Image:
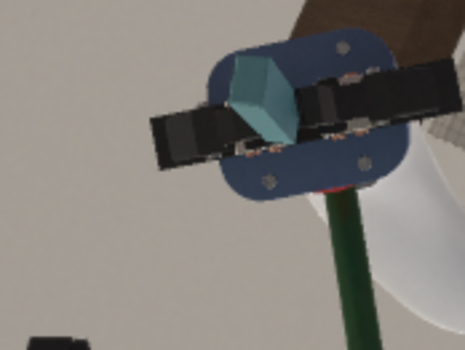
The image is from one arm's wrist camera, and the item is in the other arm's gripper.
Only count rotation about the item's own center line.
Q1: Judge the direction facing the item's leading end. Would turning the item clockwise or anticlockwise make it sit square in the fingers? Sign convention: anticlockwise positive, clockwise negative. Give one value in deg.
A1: +18.5

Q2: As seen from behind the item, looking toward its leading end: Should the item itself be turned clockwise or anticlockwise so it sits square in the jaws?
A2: Clockwise

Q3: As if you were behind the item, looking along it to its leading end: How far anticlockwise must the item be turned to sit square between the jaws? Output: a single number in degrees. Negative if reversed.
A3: -18.5

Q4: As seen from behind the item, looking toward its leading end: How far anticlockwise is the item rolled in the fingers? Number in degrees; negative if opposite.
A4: +18.5
